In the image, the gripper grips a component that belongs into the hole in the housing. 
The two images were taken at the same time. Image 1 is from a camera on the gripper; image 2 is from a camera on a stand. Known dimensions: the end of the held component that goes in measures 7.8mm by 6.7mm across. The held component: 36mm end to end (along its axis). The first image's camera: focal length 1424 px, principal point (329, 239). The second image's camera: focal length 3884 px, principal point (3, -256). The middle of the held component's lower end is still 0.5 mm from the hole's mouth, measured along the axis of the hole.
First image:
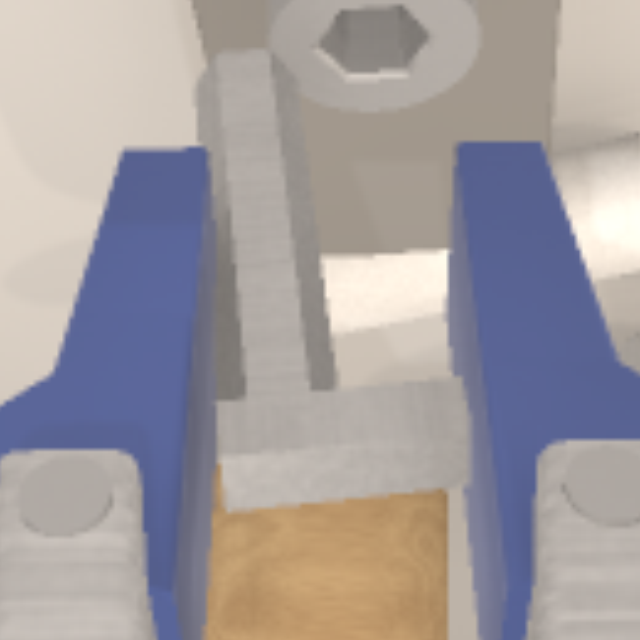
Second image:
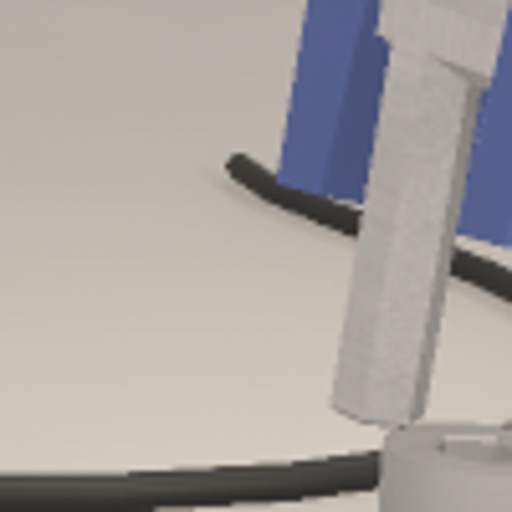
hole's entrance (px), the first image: (374, 44)
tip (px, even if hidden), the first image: (244, 77)
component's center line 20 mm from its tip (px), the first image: (267, 289)
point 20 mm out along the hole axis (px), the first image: (388, 268)
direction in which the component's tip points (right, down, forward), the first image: [-0.11, -0.79, 0.60]
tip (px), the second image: (376, 415)
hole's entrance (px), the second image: (483, 448)
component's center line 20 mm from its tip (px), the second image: (418, 173)
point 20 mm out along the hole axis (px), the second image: (502, 197)
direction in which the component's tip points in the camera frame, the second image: [-0.16, 0.98, 0.11]
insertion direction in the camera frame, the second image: [-0.06, 0.99, 0.08]
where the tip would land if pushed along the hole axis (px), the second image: (375, 421)
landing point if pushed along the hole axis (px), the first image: (244, 73)
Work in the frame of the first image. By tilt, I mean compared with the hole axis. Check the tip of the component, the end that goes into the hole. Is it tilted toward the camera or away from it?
Away from it
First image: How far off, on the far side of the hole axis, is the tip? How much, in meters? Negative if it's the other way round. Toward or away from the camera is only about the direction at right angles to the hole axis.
0.003
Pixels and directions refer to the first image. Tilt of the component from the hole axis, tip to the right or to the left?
left
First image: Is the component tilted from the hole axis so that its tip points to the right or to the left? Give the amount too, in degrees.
left, 5°
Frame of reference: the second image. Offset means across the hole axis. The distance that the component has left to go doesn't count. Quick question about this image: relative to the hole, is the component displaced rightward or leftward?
It's displaced leftward.
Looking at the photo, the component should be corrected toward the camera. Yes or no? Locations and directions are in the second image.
Yes
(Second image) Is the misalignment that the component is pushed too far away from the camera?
Yes
